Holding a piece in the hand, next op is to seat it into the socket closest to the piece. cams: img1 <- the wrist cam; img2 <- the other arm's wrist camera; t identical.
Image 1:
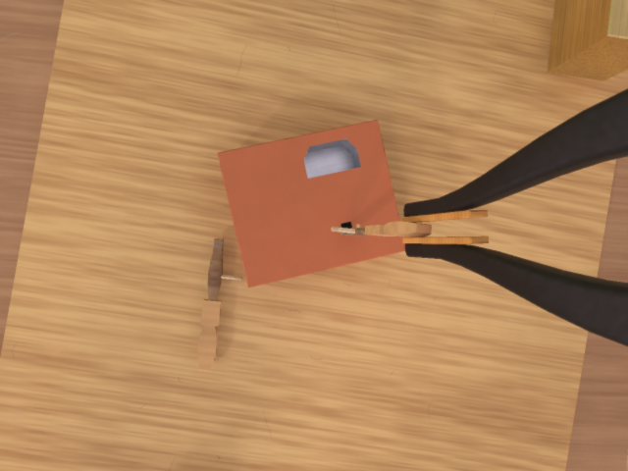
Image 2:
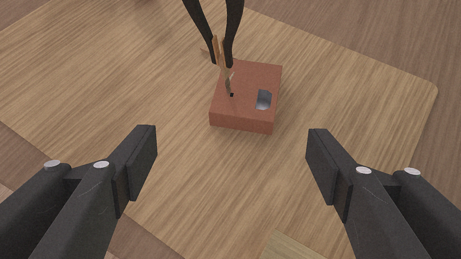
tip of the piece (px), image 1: (345, 232)
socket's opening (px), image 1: (346, 225)
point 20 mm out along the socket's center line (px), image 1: (356, 224)
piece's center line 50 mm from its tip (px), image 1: (406, 229)
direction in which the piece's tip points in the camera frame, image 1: [-0.28, 0.01, 0.96]
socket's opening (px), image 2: (231, 94)
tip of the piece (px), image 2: (229, 92)
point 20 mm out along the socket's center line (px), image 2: (231, 79)
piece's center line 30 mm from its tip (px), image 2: (226, 75)
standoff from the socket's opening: 0.6 mm
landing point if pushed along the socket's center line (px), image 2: (229, 93)
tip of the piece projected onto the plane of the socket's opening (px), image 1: (344, 232)
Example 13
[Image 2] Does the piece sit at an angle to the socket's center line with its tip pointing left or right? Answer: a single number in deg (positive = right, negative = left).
+4
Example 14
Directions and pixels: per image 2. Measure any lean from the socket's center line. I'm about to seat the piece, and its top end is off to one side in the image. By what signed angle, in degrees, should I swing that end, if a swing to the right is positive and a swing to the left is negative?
4°
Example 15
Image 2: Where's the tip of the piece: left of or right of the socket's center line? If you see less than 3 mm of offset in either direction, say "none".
none
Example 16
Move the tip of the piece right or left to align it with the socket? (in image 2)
right
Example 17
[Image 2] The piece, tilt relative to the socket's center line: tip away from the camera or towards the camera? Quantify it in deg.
away, 11 degrees
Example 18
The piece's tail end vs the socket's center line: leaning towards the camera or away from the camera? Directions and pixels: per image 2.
towards
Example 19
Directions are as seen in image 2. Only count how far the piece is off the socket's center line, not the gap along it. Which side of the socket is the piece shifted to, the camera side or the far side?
The far side, 1.9 mm.
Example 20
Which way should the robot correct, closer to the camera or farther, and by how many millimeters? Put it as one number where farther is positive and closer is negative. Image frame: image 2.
-1.9 mm
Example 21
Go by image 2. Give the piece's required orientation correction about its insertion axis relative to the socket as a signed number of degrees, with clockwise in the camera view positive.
-18°
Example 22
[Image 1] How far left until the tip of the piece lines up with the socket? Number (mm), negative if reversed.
-0.7
